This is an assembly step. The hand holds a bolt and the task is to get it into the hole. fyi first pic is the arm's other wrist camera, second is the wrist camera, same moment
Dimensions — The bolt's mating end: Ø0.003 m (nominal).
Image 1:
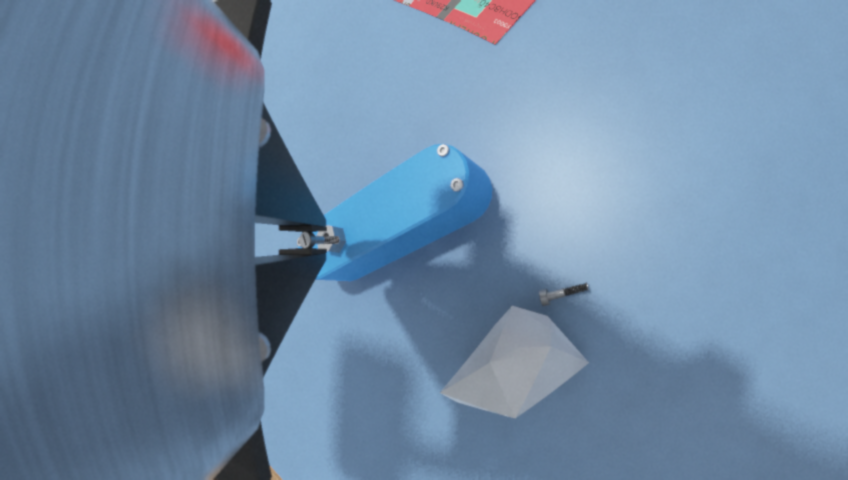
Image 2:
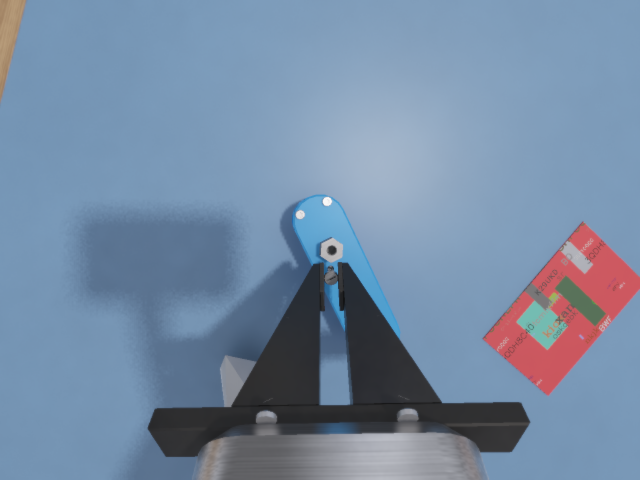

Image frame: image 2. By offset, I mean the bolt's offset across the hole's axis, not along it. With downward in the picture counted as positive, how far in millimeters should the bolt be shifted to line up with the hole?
-7.8 mm
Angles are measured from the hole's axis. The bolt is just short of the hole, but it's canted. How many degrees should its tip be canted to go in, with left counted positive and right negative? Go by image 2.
+6.7°
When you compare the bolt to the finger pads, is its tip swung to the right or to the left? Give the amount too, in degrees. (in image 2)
0.0°
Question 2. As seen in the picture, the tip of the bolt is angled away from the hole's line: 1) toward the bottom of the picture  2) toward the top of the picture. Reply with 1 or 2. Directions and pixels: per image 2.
2
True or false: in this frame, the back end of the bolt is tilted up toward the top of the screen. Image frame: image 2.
False
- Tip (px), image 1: [336, 240]
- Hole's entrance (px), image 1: [325, 237]
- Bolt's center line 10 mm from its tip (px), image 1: [317, 240]
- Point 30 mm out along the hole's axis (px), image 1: [258, 226]
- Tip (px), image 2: [330, 268]
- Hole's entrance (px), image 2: [331, 250]
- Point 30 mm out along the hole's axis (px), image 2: [343, 260]
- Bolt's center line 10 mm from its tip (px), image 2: [330, 274]
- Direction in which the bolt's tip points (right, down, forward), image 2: [0.02, -0.16, 0.99]
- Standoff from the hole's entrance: 1.3 mm
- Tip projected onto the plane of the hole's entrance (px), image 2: [330, 268]
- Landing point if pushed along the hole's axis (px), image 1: [339, 240]
